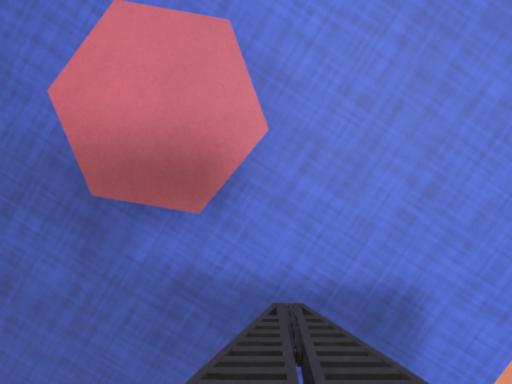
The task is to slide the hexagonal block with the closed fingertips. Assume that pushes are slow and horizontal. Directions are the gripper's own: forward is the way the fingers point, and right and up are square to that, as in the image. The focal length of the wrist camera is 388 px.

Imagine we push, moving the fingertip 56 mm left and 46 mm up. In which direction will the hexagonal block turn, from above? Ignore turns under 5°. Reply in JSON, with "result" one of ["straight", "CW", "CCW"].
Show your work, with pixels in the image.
The push goes from (287, 309) to (116, 174).
In the image, it goes mostly left.
The center of mass is at (166, 112).
The push's line passes below the center of mass.
Pushing left, below the center of mass, turns it clockwise.
Answer: {"result": "CW"}
